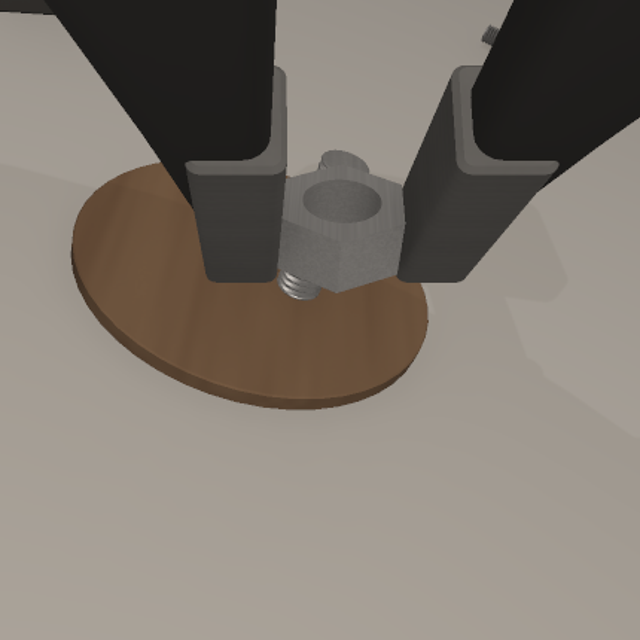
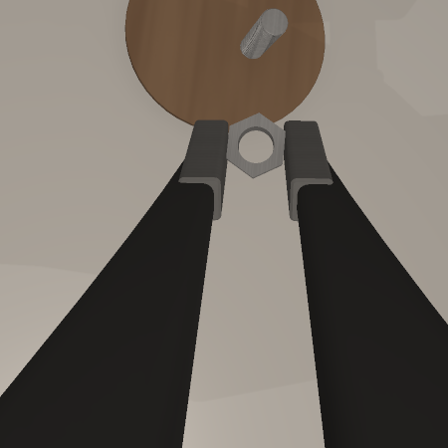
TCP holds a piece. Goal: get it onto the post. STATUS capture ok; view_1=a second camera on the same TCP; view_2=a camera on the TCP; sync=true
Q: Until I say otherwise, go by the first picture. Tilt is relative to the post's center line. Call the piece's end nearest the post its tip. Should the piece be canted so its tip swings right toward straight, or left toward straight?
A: Left

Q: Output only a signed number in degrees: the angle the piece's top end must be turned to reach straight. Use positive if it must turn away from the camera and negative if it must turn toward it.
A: 4

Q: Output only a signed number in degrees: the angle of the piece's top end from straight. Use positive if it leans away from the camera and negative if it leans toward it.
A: -4

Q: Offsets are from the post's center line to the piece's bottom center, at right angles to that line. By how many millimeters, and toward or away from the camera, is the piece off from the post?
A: 35.8 mm toward the camera.

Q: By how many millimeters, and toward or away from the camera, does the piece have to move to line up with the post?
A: 35.8 mm away from the camera.

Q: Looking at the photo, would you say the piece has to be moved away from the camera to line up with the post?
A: Yes
